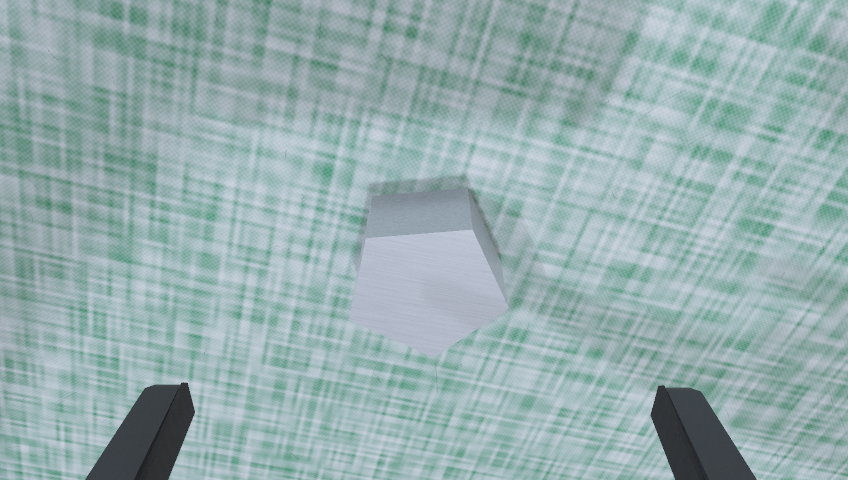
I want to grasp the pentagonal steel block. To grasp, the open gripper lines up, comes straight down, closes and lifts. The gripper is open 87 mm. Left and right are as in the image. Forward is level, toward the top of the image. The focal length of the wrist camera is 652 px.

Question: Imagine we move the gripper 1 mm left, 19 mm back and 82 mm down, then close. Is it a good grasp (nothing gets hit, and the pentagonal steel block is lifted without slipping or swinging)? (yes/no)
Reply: yes

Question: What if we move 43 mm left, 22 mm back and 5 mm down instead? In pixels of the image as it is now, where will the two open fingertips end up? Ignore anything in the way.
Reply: [18, 454] and [426, 457]

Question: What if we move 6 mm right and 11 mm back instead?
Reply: [230, 435] and [671, 438]

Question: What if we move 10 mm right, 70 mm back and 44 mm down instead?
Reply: [313, 456] and [601, 458]

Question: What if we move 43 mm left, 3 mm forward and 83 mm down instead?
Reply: [131, 182] and [426, 184]
